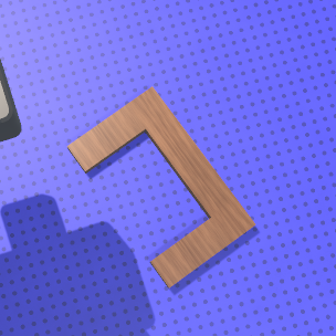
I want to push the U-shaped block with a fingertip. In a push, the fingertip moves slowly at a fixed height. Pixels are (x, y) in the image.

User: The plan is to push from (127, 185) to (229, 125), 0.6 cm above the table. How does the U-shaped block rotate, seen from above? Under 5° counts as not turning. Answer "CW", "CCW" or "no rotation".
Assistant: CW
